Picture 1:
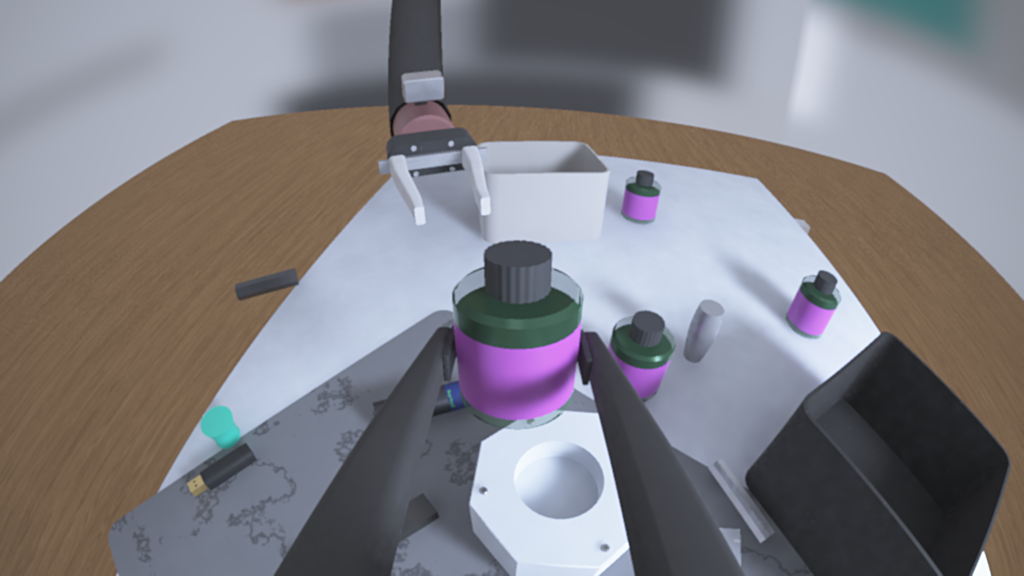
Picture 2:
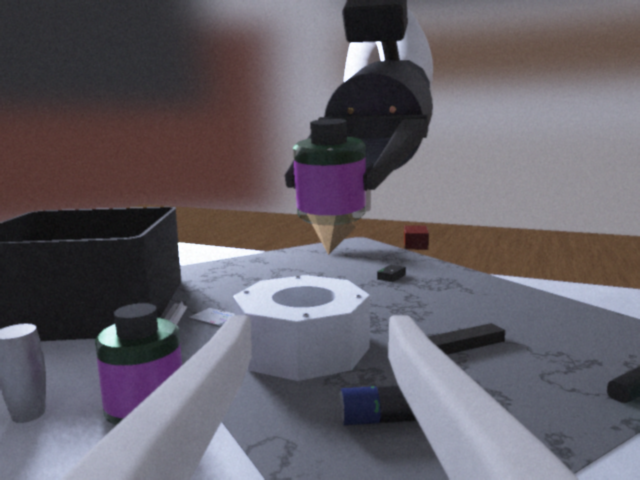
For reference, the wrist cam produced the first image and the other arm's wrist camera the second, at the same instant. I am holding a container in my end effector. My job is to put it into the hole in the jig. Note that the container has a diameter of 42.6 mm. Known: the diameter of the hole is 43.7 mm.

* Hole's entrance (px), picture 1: x=559, y=478
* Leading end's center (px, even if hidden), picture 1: x=516, y=391
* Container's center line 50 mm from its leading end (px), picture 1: x=517, y=273
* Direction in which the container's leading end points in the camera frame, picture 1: [0.00, 0.88, 0.48]
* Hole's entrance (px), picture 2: x=303, y=296
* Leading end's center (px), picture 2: x=331, y=214
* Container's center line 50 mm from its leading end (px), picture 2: x=328, y=134
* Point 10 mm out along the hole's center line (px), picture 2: x=303, y=282
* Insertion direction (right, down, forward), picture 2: [0.02, 0.97, 0.22]
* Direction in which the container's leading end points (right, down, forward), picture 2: [0.04, 0.93, 0.37]
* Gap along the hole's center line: 58 mm
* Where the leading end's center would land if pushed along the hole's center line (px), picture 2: x=332, y=302
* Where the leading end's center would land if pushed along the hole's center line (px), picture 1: x=513, y=464
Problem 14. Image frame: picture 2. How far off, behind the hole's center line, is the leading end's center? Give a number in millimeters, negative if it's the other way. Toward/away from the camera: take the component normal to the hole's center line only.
-14
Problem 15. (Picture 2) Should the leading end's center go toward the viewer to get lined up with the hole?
No
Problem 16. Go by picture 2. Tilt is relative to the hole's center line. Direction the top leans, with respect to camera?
Toward the camera.
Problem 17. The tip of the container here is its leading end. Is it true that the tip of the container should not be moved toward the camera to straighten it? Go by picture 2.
No
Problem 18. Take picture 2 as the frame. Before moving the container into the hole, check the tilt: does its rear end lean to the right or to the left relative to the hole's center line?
Left
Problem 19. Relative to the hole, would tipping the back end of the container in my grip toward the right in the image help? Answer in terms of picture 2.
Yes
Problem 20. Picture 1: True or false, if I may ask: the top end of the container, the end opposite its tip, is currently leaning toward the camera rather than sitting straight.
False
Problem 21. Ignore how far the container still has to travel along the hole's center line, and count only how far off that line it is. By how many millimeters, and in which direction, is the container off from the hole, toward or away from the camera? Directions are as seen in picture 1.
4 mm away from the camera
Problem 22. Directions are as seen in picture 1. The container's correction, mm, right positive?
23 mm
